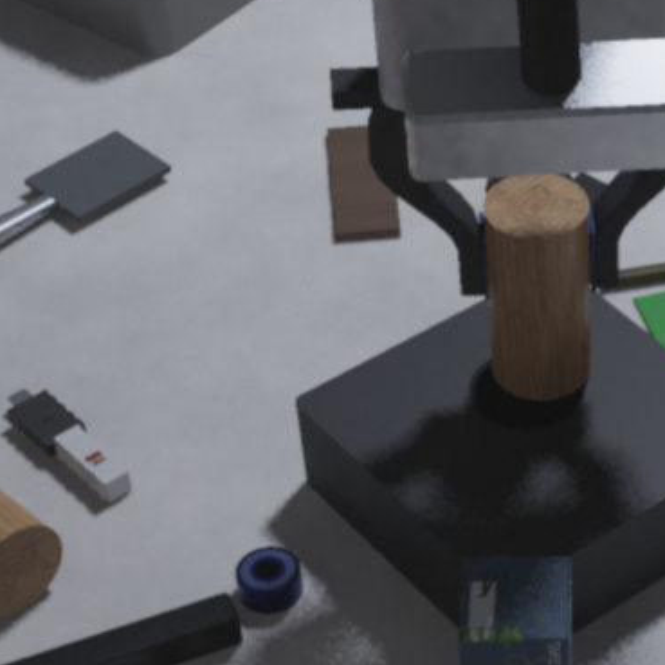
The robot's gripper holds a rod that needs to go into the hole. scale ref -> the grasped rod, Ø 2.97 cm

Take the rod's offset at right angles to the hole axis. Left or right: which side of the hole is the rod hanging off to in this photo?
right
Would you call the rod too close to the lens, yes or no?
No
